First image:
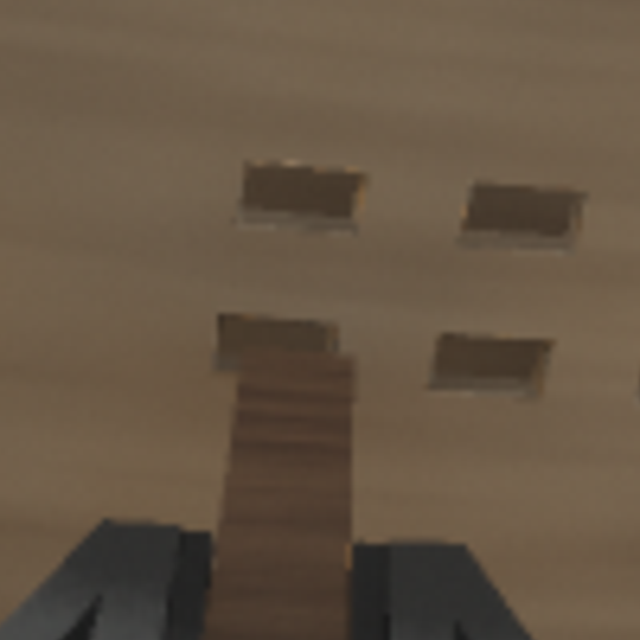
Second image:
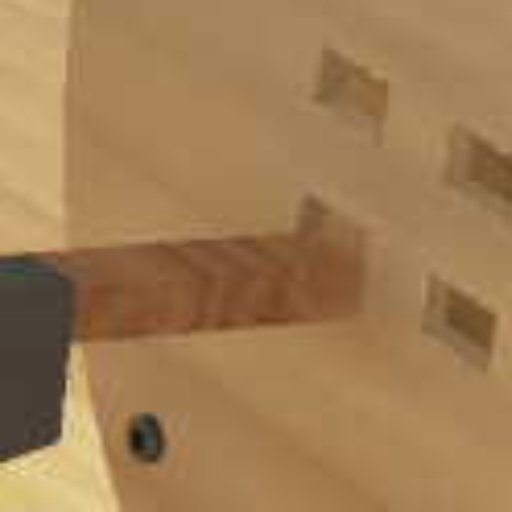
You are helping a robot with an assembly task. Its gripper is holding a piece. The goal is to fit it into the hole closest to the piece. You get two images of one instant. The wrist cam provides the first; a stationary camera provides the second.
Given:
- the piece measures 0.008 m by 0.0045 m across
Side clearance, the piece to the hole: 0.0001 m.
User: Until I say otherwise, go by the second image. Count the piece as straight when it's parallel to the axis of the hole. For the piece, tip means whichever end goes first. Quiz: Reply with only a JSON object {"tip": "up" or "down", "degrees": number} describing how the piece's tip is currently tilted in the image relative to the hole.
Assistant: {"tip": "down", "degrees": 6}
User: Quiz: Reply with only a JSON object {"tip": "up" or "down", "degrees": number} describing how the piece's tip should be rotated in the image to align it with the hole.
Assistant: {"tip": "up", "degrees": 6}
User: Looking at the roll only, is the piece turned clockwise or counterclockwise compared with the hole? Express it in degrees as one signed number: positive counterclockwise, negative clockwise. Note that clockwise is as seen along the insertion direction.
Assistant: 5
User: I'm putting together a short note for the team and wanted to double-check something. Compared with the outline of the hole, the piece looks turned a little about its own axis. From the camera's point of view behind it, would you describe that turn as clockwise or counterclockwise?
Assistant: Counterclockwise
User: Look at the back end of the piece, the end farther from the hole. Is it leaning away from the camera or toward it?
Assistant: Away
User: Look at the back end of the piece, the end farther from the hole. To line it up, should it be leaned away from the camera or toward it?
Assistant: Toward it
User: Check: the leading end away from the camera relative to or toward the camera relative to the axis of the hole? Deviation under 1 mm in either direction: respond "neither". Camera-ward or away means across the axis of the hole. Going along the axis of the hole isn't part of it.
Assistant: neither
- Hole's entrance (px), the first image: (274, 348)
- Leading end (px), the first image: (296, 378)
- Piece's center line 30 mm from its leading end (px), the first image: (277, 610)
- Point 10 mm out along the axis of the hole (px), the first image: (282, 423)
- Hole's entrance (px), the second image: (331, 241)
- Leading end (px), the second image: (335, 274)
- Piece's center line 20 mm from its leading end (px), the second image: (111, 292)
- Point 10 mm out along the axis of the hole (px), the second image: (227, 261)
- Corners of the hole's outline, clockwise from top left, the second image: (303, 192), (367, 233), (359, 290), (296, 248)
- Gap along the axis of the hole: 1 mm
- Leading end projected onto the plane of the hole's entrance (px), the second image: (342, 273)
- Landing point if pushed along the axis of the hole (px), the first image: (295, 373)
